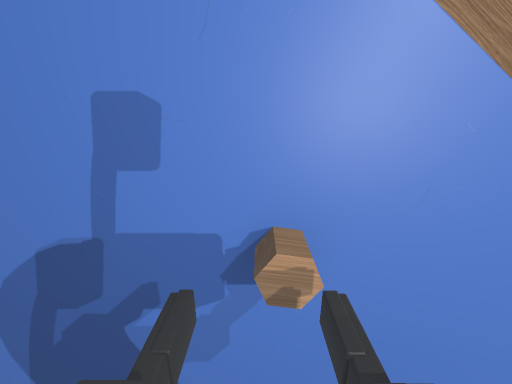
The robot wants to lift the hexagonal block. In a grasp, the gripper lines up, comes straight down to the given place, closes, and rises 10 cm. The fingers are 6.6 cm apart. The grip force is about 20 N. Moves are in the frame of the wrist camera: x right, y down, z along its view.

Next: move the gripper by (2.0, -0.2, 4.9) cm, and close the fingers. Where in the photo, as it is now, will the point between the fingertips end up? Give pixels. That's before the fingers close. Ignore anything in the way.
(284, 270)

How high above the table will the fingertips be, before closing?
1.3 cm

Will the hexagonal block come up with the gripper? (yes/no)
yes
